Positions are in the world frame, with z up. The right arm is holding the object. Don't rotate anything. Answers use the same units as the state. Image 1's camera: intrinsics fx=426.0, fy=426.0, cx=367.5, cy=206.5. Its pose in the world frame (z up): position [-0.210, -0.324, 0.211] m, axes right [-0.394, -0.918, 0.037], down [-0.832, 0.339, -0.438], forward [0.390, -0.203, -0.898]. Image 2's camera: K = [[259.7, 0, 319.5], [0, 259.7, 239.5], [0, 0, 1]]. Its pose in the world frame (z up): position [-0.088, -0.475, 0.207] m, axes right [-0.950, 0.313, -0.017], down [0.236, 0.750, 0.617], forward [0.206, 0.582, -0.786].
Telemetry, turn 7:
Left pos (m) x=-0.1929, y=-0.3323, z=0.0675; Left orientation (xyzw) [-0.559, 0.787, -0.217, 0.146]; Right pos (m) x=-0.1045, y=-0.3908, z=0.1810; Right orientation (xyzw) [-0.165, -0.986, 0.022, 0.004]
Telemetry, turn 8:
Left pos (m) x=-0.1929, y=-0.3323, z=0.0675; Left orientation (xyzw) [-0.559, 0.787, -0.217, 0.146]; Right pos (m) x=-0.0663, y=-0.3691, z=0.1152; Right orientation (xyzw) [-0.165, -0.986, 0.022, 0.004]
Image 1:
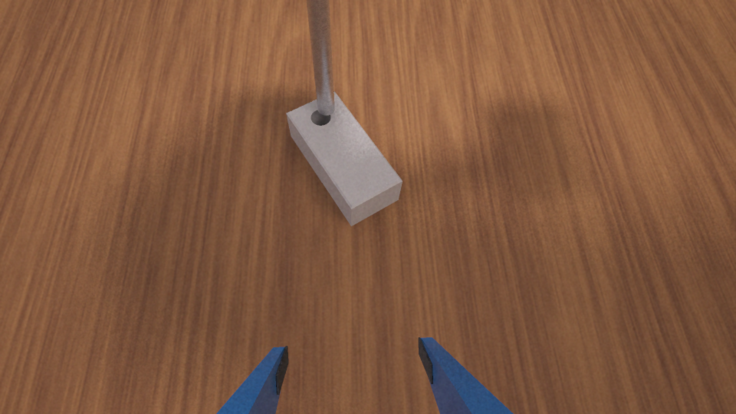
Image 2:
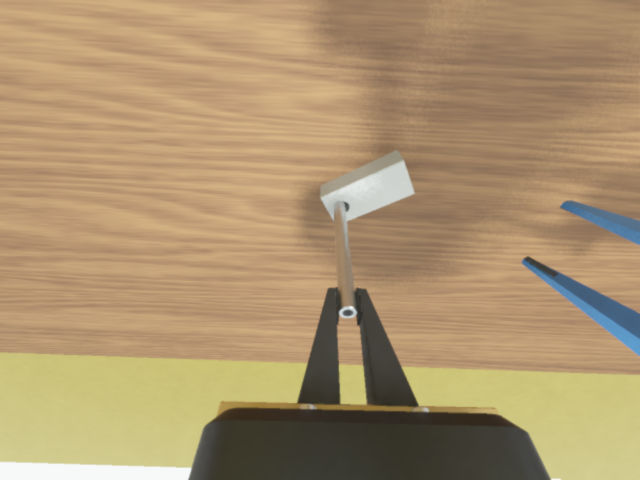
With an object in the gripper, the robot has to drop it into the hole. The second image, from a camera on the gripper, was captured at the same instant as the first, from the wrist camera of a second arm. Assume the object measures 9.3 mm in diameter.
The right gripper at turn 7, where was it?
x=-0.1045, y=-0.3908, z=0.1810
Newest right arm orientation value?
[-0.165, -0.986, 0.022, 0.004]
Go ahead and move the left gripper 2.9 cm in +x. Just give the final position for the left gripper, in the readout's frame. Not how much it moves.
x=-0.1639, y=-0.3323, z=0.0675
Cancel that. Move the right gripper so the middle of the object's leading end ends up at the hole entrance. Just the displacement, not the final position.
x=-0.0022, y=0.0041, z=-0.0030
